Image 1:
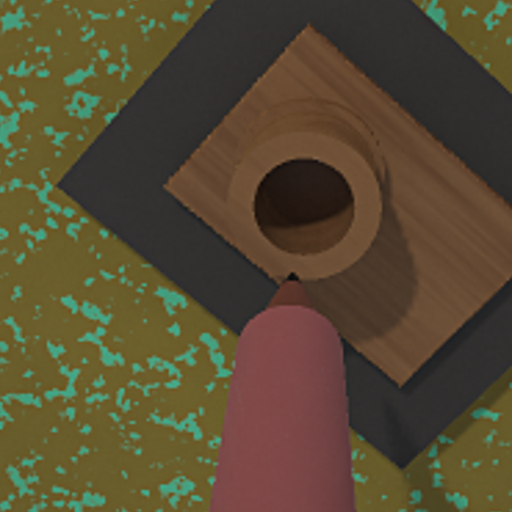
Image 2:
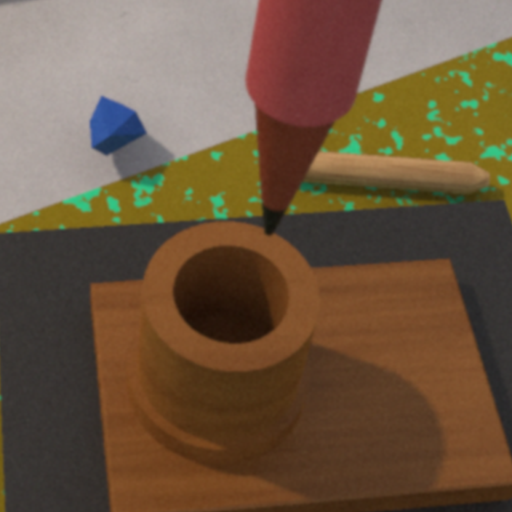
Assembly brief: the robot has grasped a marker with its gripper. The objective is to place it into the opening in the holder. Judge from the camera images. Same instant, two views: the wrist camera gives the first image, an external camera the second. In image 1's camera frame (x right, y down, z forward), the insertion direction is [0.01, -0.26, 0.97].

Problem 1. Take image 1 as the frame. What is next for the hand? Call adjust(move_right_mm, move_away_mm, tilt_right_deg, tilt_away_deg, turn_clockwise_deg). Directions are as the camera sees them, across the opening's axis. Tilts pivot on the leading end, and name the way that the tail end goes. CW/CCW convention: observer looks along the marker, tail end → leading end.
adjust(0.5, -6.3, -2, 0, 0)
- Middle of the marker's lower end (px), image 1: (292, 276)
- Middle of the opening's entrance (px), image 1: (304, 207)
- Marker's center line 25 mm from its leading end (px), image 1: (290, 326)
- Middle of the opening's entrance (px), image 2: (231, 293)
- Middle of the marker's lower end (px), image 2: (268, 232)
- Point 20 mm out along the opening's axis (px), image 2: (241, 231)
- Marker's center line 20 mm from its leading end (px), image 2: (285, 155)
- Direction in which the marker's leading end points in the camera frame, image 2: [-0.06, 0.65, 0.76]
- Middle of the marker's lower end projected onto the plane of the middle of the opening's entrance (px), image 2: (252, 316)
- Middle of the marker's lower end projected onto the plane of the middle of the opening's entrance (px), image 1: (298, 234)
